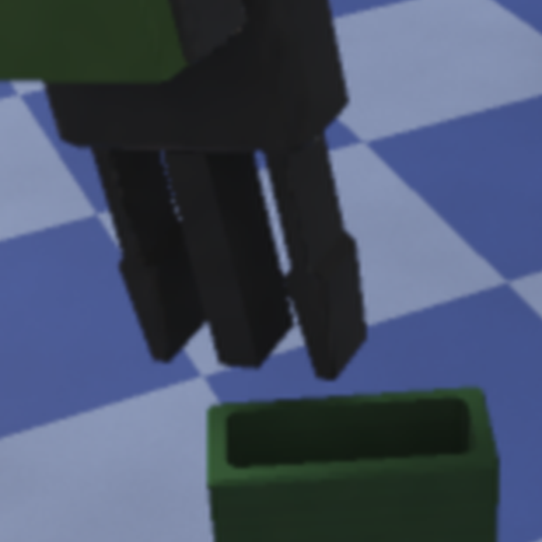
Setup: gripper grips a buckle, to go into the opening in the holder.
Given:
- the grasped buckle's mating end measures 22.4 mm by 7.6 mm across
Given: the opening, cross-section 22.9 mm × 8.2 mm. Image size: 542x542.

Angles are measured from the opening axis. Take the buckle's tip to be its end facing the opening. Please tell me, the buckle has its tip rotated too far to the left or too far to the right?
Too far to the right.

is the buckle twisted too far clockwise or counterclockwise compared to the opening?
clockwise

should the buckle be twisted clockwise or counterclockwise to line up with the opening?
counterclockwise

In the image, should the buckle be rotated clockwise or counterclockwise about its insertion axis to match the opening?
counterclockwise

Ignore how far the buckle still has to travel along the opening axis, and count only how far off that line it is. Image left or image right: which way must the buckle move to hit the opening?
Image right

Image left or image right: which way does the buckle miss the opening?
Image left

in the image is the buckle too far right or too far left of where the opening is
too far left

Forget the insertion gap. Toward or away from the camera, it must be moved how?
Toward the camera

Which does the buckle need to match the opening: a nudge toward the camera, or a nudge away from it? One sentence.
It needs a nudge toward the camera.

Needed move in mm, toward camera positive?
7.9 mm

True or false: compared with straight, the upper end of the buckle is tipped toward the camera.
False
